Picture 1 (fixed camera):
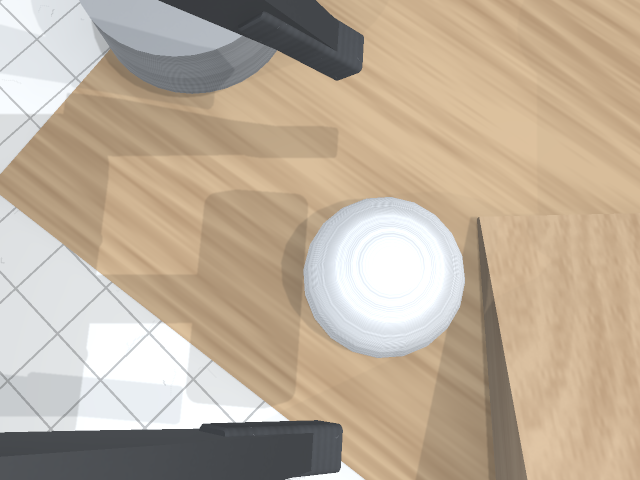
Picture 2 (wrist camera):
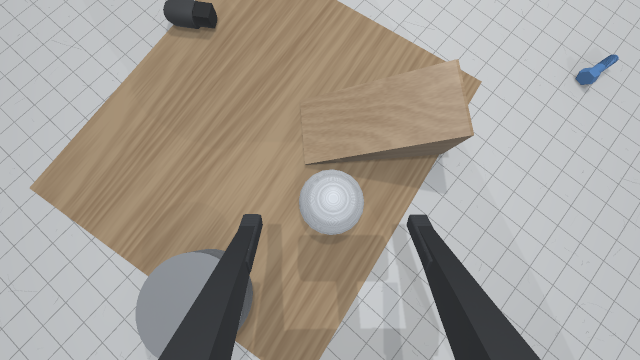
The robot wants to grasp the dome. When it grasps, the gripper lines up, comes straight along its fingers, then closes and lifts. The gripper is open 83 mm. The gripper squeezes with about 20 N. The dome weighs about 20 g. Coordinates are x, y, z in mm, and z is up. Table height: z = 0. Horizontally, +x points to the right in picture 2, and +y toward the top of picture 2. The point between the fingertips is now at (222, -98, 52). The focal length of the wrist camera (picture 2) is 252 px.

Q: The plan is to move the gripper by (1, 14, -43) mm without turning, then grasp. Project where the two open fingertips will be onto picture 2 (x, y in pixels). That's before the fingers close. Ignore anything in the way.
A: (276, 202) and (386, 202)

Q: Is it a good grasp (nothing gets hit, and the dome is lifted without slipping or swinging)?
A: Yes

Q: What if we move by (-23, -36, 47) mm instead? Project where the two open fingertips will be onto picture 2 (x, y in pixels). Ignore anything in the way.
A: (165, 317) and (395, 317)

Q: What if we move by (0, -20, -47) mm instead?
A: (274, 248) and (387, 248)

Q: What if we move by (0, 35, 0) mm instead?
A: (264, 160) and (403, 160)

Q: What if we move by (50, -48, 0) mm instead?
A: (351, 309) and (505, 309)

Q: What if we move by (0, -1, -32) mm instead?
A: (272, 222) and (391, 222)

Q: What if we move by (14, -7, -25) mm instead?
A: (290, 231) and (415, 231)

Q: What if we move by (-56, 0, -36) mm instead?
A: (193, 221) and (310, 221)
